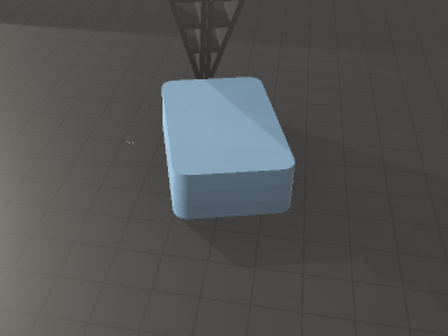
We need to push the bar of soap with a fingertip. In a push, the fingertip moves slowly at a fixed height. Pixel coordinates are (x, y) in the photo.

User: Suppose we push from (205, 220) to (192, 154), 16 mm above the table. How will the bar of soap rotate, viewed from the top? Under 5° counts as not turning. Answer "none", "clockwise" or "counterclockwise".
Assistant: clockwise
